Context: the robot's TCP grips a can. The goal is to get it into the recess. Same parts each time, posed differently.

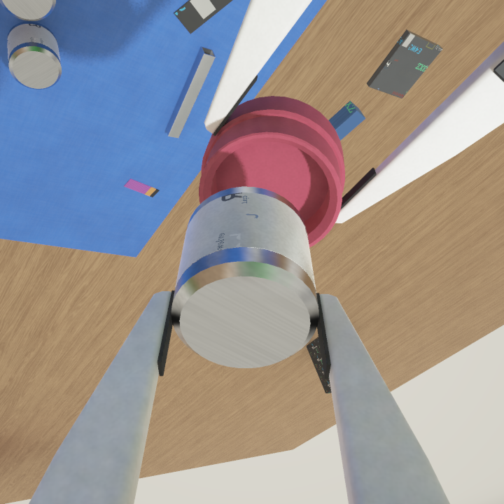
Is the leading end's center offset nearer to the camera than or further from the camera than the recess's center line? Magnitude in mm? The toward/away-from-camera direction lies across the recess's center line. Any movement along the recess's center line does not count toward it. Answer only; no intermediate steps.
1 mm further

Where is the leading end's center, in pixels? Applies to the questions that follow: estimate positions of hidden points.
[246, 234]

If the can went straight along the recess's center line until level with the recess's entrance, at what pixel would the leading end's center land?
[252, 202]

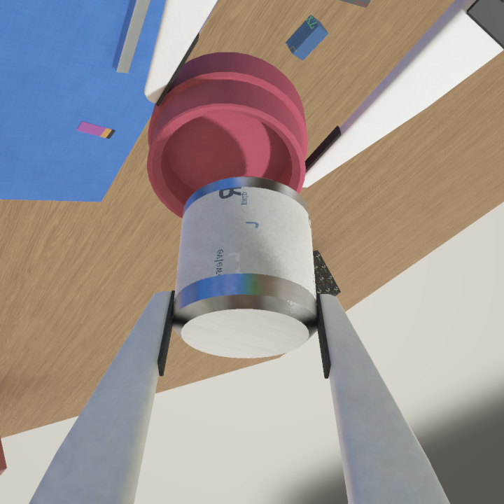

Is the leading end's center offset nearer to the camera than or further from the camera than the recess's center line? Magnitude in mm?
2 mm further

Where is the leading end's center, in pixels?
[246, 212]

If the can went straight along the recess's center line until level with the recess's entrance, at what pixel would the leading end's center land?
[246, 182]

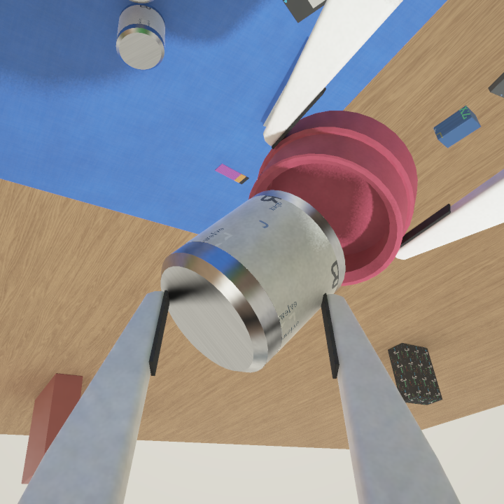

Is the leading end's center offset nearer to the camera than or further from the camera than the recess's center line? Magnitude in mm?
1 mm further

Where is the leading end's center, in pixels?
[295, 242]

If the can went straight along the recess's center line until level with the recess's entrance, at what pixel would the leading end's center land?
[304, 224]

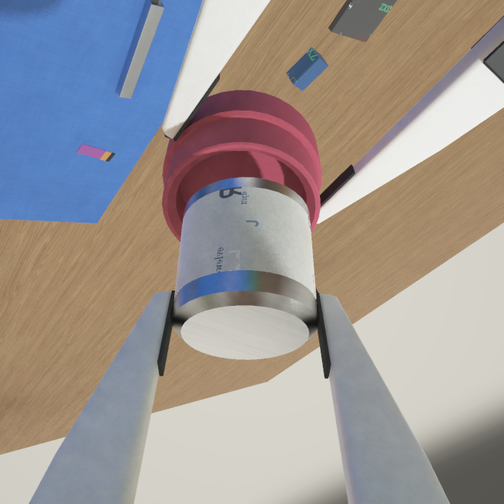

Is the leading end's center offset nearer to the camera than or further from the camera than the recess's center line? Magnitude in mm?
3 mm nearer

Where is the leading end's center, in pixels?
[246, 214]

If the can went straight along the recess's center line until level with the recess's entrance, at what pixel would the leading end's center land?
[246, 202]

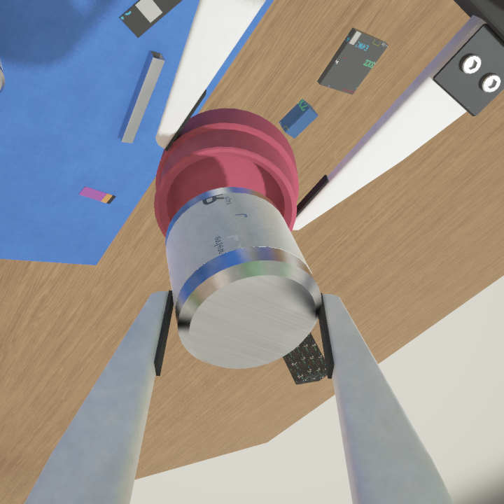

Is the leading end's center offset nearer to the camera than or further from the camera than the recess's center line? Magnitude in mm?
3 mm nearer

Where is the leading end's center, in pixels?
[224, 235]

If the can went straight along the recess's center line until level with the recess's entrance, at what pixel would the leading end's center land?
[227, 204]

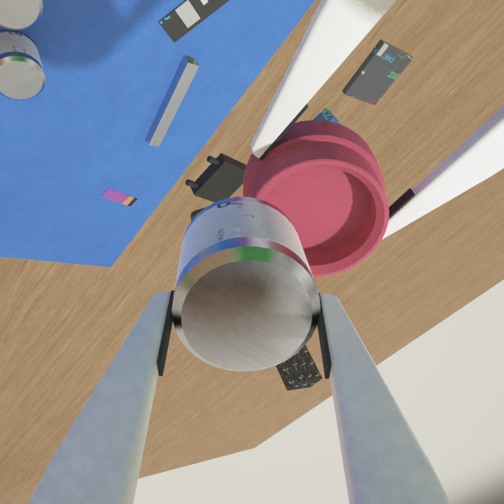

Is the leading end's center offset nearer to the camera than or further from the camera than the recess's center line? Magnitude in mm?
3 mm nearer

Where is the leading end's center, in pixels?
[240, 249]

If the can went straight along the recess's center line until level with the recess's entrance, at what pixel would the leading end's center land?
[241, 220]

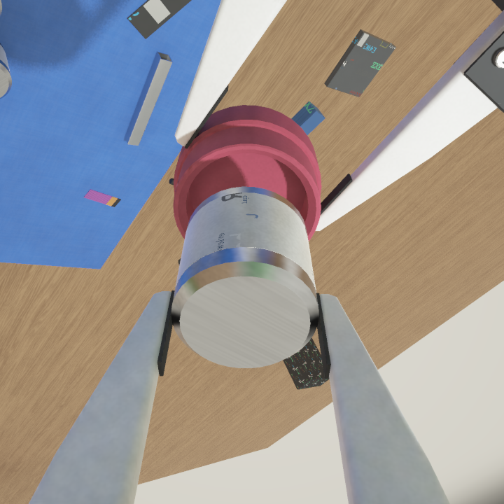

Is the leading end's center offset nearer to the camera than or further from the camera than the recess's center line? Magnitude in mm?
0 mm

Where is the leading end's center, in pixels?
[246, 234]

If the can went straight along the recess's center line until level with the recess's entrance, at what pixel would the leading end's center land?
[247, 213]

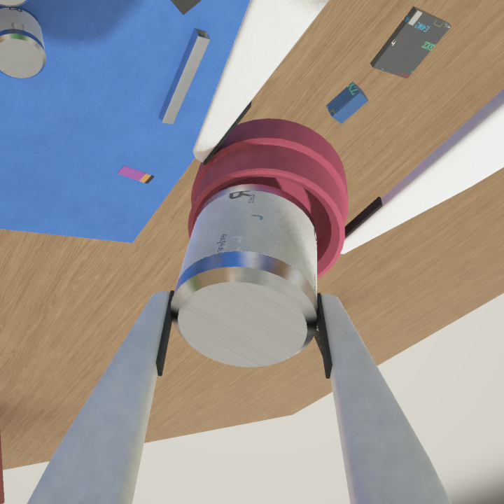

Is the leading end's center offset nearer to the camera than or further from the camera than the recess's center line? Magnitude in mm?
2 mm nearer

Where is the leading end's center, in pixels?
[256, 230]

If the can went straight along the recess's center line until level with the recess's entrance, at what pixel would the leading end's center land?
[256, 230]
